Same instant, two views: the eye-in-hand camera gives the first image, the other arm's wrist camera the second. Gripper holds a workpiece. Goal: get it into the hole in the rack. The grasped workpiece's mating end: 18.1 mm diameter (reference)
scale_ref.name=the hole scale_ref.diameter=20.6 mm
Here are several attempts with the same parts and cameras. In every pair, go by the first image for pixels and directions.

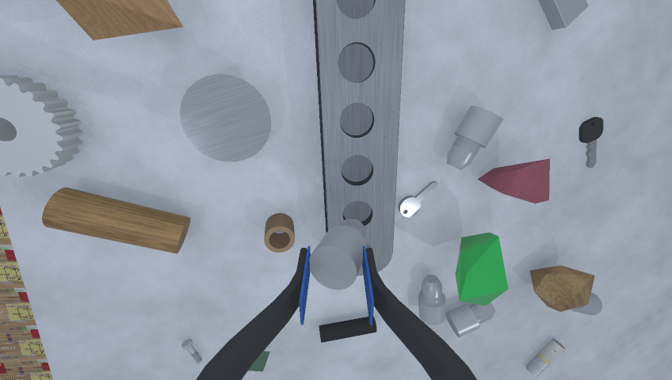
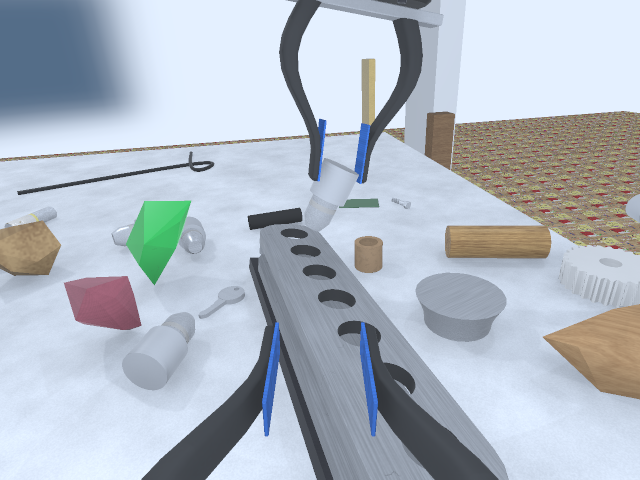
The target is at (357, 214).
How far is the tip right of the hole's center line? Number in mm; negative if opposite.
-3.1

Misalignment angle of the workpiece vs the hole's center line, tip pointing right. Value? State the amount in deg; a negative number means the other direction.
18

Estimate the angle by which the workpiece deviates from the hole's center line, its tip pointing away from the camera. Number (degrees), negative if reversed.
5

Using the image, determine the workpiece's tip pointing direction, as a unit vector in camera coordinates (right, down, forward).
[0.31, -0.32, 0.89]

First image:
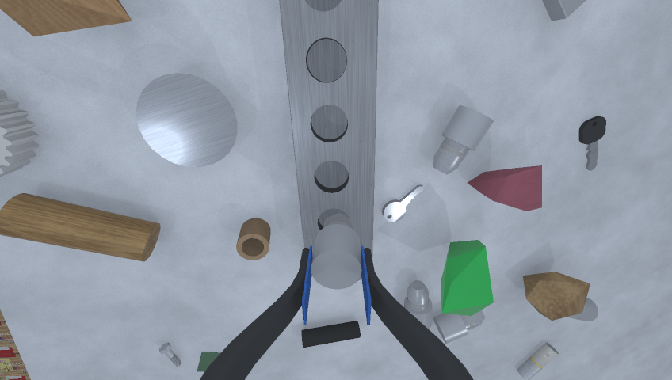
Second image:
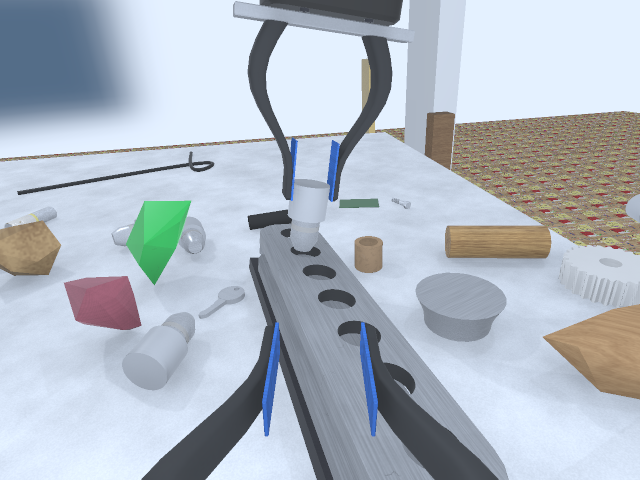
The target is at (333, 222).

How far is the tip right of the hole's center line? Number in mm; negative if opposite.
3.3

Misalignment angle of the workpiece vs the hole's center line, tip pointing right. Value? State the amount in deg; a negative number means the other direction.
2

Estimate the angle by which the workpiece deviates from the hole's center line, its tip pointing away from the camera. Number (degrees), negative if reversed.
-2

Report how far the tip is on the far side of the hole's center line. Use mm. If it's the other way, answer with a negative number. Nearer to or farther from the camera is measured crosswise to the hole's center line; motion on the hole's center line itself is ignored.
-3.1

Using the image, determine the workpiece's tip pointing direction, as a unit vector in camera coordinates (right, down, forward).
[0.04, -0.43, 0.90]

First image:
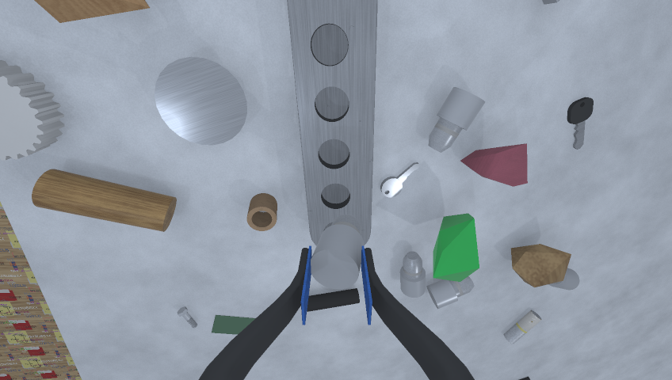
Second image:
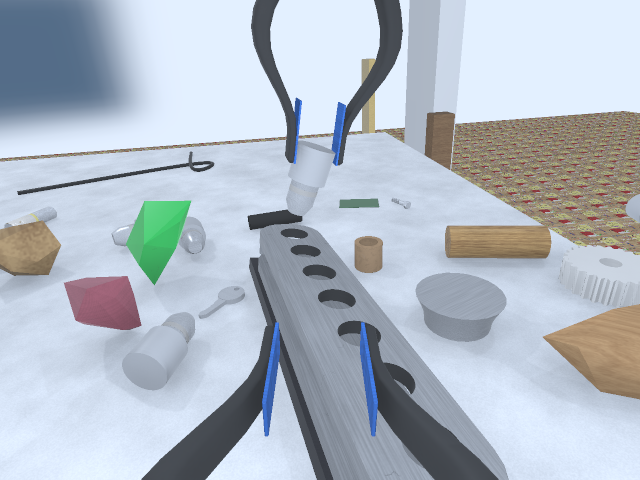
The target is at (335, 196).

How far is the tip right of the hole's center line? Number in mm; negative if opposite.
7.9

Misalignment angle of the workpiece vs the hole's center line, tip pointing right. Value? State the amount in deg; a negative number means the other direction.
11

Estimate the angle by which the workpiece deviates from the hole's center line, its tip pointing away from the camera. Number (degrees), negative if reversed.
3

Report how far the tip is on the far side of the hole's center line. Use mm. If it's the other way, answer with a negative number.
3.6

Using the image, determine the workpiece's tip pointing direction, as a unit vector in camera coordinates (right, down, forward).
[0.20, -0.42, 0.89]

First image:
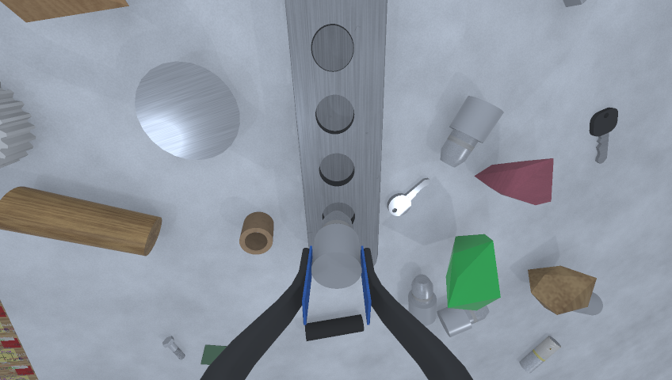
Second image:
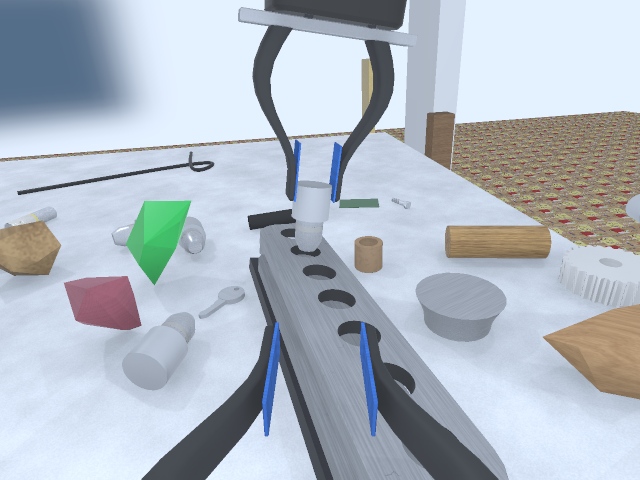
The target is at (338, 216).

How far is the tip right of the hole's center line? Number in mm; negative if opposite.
-1.0

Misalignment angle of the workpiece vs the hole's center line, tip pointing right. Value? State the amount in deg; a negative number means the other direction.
0

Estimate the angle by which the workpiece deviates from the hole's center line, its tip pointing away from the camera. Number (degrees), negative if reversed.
-4

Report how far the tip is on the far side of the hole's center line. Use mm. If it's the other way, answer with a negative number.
0.0

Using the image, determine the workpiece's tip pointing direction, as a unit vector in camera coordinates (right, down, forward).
[0.01, -0.49, 0.87]

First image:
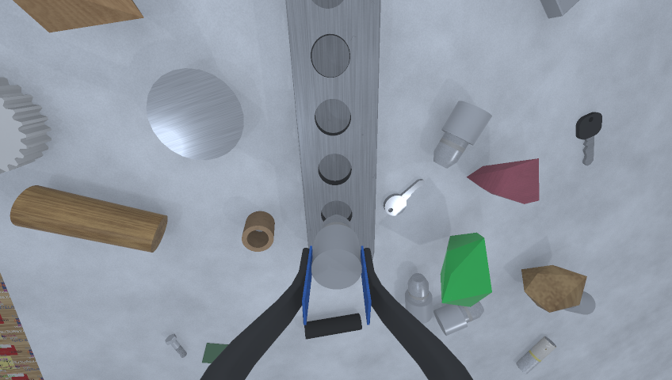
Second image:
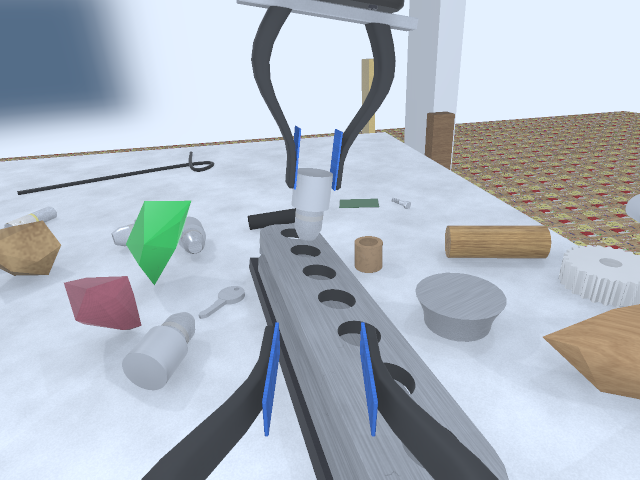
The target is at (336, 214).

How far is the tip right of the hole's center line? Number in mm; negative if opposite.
0.0

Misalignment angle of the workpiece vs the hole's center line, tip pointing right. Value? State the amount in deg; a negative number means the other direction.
0

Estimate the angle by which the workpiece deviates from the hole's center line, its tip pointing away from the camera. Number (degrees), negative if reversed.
0

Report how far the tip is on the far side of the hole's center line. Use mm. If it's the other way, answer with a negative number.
0.0

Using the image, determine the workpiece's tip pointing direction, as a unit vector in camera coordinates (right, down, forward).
[0.00, -0.41, 0.91]

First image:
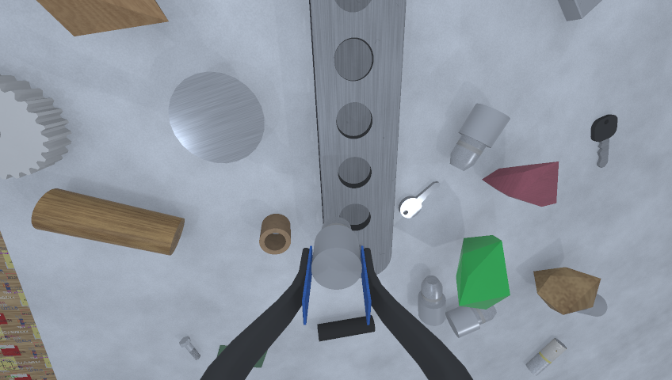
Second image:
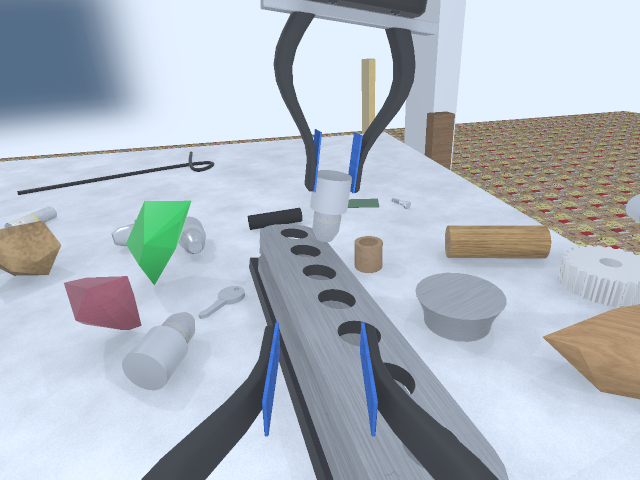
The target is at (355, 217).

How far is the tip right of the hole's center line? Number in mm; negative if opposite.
-12.2

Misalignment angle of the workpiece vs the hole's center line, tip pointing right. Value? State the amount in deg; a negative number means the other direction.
0

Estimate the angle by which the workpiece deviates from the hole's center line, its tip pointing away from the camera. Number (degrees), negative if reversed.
3

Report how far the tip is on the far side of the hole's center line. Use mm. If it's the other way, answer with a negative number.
-0.9

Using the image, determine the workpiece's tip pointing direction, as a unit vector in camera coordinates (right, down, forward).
[0.00, -0.37, 0.93]
